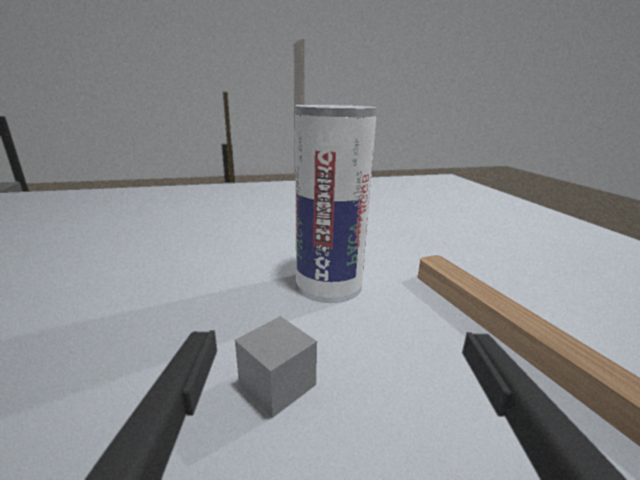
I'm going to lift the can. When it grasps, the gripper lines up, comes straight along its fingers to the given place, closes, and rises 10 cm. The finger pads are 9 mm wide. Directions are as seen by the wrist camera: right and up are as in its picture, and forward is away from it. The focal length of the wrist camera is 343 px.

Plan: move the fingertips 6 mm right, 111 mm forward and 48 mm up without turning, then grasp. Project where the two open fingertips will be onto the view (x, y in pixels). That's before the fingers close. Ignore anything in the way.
[277, 216] and [401, 218]

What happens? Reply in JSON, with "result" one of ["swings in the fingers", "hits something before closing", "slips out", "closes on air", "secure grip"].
{"result": "closes on air"}

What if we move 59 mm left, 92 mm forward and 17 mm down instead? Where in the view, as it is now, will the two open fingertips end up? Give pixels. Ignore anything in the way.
[164, 323] and [300, 324]

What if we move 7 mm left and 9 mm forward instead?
[204, 332] and [434, 334]
